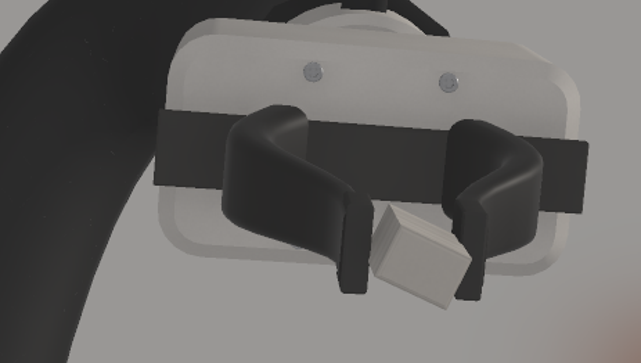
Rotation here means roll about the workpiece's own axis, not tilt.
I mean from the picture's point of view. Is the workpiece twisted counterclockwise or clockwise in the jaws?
Clockwise
